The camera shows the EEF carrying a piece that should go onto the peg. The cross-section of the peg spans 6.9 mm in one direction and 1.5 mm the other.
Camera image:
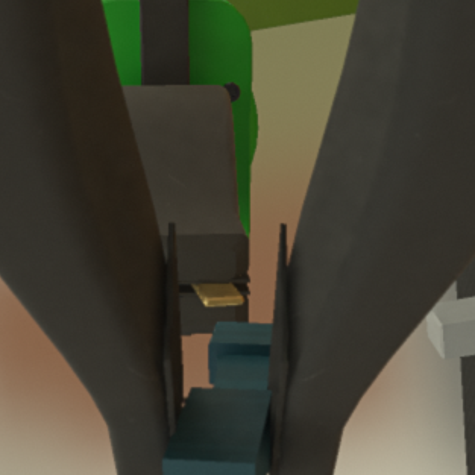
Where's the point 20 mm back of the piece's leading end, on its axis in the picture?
(241,389)
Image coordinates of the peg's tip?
(224,301)
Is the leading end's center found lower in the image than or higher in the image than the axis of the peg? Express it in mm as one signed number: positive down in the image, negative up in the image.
0
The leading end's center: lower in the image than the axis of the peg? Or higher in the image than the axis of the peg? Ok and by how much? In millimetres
0 mm
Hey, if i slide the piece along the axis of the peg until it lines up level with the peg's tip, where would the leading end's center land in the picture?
(224,300)
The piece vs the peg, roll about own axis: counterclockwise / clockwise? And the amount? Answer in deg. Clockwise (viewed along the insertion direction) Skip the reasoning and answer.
0°
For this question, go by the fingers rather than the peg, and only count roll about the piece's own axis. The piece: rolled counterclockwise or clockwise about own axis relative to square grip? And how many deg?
1° counterclockwise
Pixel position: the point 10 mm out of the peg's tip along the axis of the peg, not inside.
(237,320)
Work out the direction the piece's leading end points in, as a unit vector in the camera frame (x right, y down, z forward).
[0.13, -0.45, 0.89]
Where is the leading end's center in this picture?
(255,342)
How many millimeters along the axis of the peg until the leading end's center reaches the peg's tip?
22 mm
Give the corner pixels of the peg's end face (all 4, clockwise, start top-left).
(204,299), (244,296), (243,304), (204,307)
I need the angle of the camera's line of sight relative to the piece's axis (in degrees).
20
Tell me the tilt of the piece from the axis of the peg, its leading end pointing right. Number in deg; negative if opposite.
20
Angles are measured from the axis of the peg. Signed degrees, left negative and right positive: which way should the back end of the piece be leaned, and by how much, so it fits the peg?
+20°
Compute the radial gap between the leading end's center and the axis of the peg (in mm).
0
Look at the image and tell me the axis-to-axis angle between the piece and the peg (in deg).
20
